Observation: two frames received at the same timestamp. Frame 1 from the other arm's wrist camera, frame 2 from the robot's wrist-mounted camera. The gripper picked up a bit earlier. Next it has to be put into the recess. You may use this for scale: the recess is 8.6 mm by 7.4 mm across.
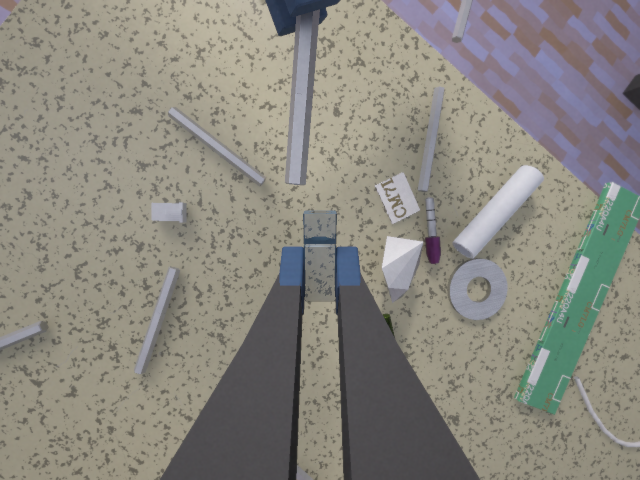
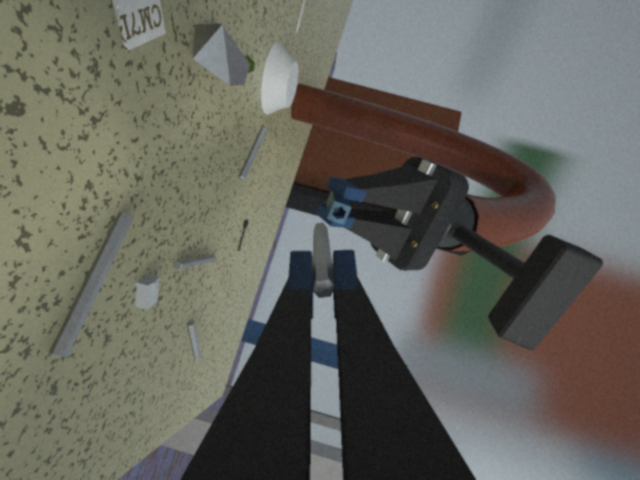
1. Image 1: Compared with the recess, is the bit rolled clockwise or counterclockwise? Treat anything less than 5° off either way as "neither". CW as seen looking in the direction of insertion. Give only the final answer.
neither

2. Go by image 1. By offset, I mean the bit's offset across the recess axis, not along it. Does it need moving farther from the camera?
No.

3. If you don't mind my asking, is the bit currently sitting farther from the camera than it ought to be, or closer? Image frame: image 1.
farther

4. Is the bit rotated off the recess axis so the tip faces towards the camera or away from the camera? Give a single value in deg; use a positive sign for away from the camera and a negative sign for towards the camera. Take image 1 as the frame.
-1

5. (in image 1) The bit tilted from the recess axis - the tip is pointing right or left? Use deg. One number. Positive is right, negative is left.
-5

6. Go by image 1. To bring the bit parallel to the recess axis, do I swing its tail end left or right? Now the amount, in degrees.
Left, 5°
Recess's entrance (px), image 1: (320, 212)
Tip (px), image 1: (295, 184)
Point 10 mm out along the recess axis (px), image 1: (320, 184)
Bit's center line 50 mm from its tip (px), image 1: (305, 44)
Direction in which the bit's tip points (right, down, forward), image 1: [-0.09, 0.98, 0.17]
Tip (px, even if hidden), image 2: (320, 228)
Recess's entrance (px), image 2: (339, 213)
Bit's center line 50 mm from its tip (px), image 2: (322, 259)
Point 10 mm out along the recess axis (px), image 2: (340, 218)
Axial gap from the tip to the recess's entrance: 10 mm
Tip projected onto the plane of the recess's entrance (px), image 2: (320, 222)
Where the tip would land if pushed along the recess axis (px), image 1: (295, 209)

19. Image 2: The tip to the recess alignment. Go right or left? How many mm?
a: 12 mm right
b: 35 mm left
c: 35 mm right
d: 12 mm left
a
